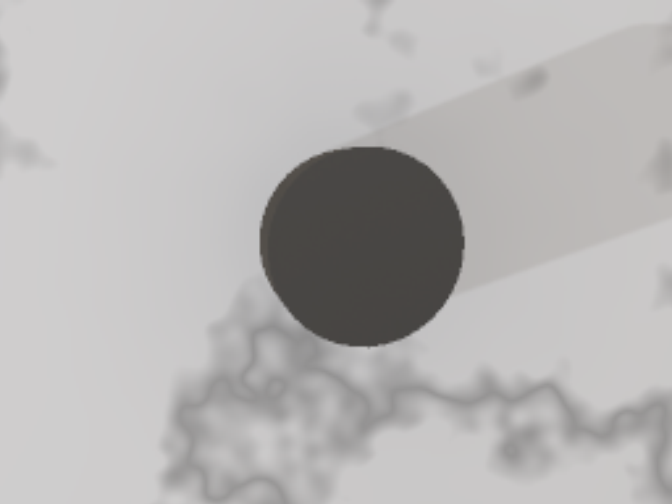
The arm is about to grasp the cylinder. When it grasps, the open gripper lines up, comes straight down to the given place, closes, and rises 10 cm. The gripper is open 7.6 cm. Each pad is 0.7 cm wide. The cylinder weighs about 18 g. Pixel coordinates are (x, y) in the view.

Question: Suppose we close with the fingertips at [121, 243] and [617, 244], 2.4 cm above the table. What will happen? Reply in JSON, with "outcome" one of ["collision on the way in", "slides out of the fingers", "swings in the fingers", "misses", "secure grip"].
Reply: {"outcome": "secure grip"}
